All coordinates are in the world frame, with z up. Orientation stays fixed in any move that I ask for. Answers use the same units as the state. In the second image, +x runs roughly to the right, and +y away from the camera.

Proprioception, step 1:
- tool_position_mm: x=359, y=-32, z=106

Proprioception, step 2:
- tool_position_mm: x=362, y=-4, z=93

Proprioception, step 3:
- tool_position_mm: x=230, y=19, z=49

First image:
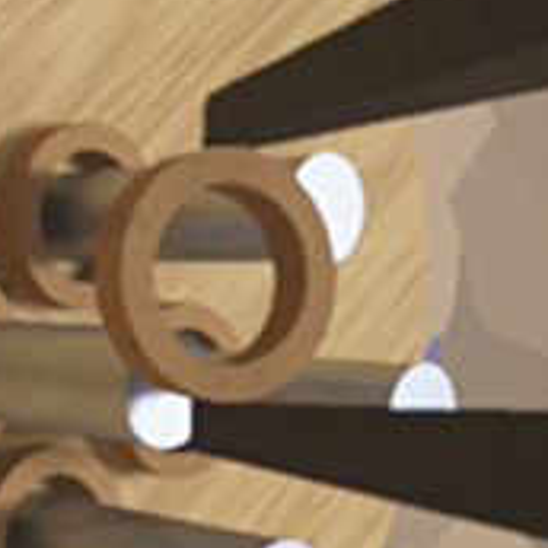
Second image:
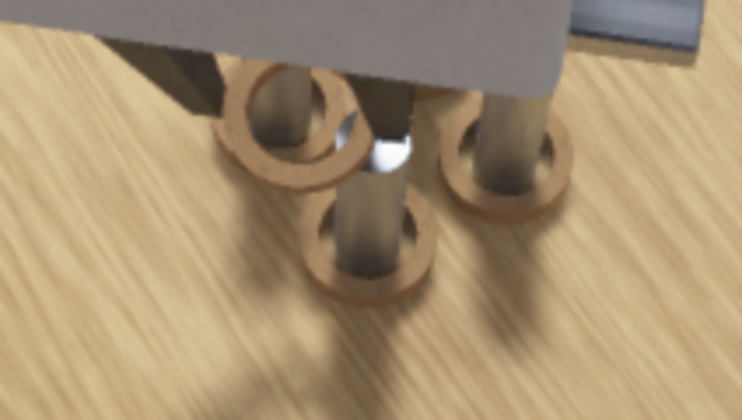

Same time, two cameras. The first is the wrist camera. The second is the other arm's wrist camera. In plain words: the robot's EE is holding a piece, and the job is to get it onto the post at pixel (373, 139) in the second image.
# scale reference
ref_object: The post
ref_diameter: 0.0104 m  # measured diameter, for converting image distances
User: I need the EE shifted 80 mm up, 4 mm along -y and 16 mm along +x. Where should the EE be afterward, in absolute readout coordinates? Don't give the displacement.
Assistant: x=246, y=15, z=129
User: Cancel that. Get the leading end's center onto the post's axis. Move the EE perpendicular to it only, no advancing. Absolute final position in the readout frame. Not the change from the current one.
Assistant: x=240, y=18, z=49
